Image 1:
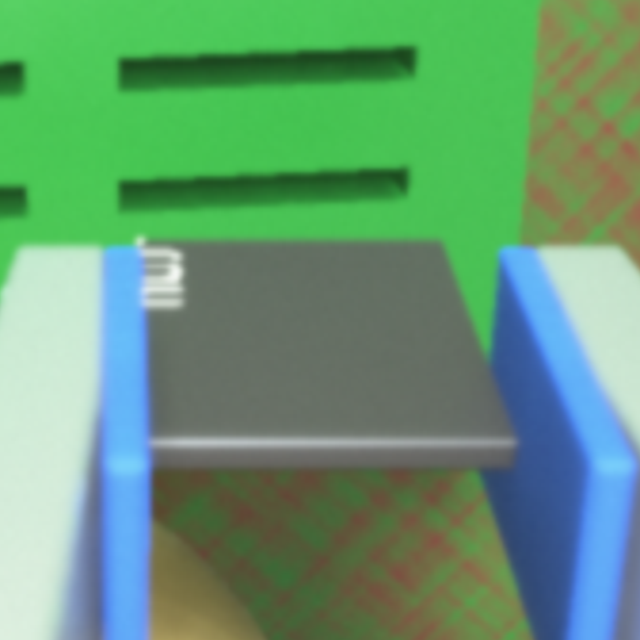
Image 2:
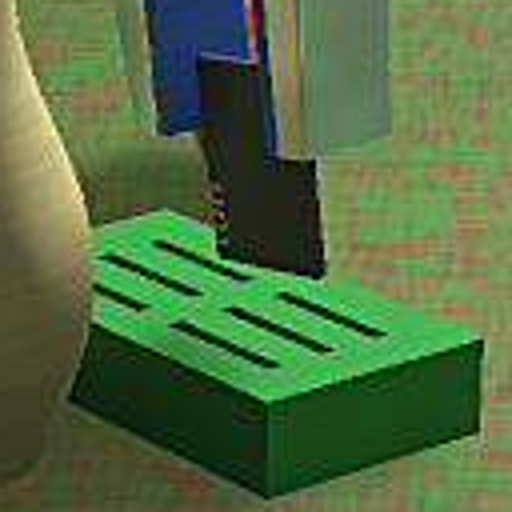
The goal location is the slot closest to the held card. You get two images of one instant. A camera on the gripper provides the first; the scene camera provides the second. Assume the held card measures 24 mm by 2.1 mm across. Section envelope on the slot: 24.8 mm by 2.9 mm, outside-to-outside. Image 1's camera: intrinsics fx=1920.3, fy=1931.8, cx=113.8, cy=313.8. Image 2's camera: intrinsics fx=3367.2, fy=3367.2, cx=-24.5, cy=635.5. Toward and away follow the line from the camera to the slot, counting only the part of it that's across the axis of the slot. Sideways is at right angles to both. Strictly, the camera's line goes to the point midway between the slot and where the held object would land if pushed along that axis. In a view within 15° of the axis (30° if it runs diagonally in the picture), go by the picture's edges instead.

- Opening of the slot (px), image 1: (264, 190)
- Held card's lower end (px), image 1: (289, 249)
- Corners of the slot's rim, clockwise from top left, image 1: (118, 180), (409, 167), (407, 199), (118, 213)
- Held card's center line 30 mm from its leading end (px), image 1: (326, 440)
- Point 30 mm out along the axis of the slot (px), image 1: (350, 338)
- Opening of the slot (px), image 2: (277, 329)
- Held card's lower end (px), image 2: (271, 267)
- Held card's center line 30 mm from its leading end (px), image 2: (250, 75)
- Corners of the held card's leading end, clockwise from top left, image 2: (217, 258), (228, 255), (326, 277), (316, 280)
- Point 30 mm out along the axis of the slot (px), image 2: (279, 142)
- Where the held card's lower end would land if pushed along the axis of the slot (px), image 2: (270, 331)
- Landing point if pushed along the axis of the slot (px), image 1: (263, 204)
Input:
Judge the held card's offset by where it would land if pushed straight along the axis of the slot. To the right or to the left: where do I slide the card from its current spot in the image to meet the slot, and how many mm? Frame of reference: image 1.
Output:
To the right, 1 mm
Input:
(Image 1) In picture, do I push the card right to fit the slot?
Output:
Yes
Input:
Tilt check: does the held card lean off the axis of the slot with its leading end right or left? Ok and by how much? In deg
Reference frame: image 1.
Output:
Right, 8 deg
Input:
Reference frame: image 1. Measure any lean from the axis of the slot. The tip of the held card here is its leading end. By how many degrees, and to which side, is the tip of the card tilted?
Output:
8° to the right
